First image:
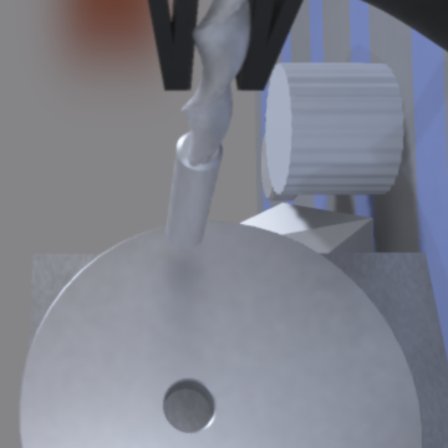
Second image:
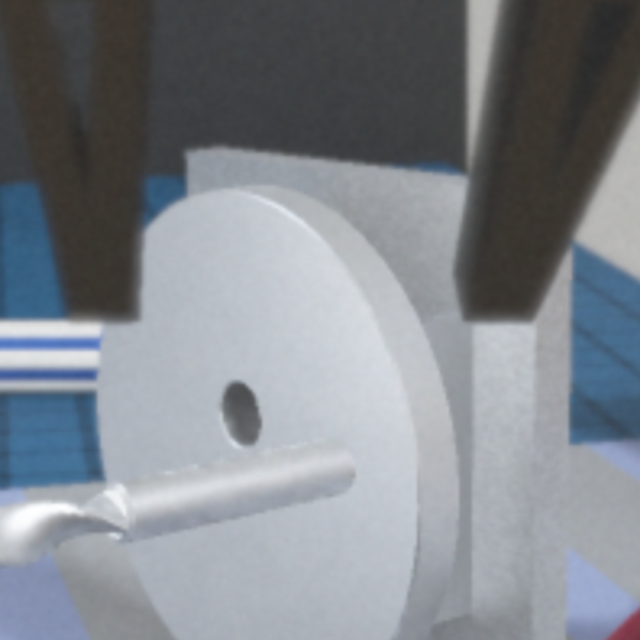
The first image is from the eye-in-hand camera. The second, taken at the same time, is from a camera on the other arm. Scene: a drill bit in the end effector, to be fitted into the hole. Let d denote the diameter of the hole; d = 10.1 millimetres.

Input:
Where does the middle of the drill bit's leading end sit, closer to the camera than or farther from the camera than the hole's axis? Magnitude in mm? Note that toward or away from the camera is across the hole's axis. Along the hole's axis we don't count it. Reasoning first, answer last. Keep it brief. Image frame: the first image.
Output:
The first image: leading end at [184, 233], hole at [189, 405]
The second image: leading end at [341, 465], hole at [239, 414]
Let g be the gap along the axis, d the offset away from the first image's camera, and s the offset to the right in the first image
s ≈ -9.0 mm
In the first image it looks 32.4 mm out along the axis: 0.24 g + 0.97 d + 0.11 s = 32.4
In the second image it looks -12.3 mm out along the axis: 0.81 g - 0.5 d + 0.31 s = -12.3
Solving: g = 8.2 mm, d = 32.4 mm
=> farther, 32.4 mm
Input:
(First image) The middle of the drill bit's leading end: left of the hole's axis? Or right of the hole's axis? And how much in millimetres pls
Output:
left, 9.0 mm
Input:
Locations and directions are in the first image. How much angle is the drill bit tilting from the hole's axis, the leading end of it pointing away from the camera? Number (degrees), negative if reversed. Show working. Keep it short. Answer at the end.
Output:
Leading end at [184, 233]
50 mm back along its center line: [207, 110]
If it were straight, that would be at [207, 104]
The difference has a component of 5.3 px closer to the camera
At about 5.23 px/mm, that's 5.3 / 5.23 = 1.0 mm
Its back end leans asin(1.0 / 50) = 1° that way, so its leading end points farther from the camera
=> 1
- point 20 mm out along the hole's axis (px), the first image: [198, 379]
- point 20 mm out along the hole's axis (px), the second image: [132, 436]
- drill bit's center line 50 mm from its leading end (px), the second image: [32, 531]
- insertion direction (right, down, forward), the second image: [0.84, -0.17, 0.52]
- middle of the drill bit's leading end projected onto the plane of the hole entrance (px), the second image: [386, 454]
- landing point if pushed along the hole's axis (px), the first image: [181, 249]
